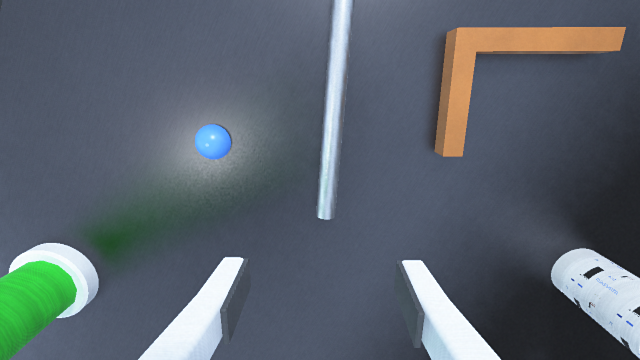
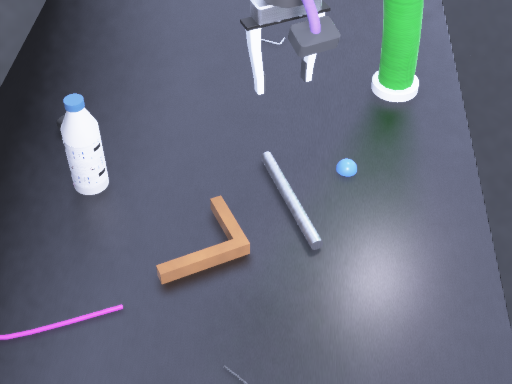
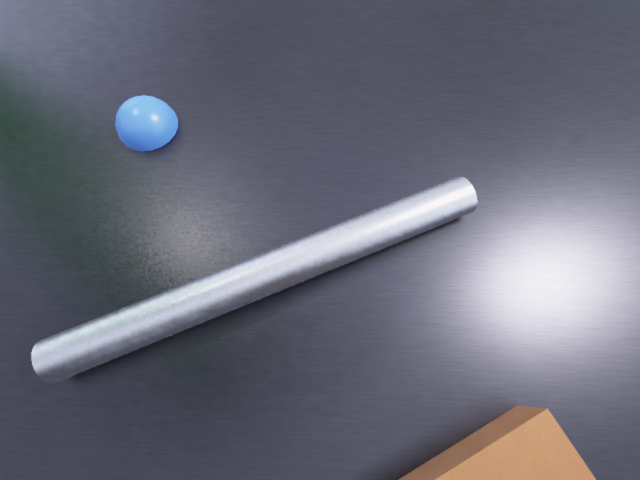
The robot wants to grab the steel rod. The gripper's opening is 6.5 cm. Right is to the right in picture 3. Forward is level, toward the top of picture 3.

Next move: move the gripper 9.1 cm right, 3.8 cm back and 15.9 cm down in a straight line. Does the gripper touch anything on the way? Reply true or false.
false
